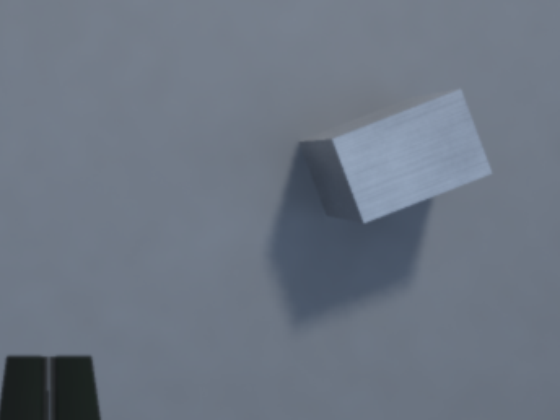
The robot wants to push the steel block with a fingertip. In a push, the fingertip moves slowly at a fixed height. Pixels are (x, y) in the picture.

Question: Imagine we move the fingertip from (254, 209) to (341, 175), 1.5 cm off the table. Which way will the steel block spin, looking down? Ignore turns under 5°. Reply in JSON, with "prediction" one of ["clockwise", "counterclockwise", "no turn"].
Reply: {"prediction": "no turn"}
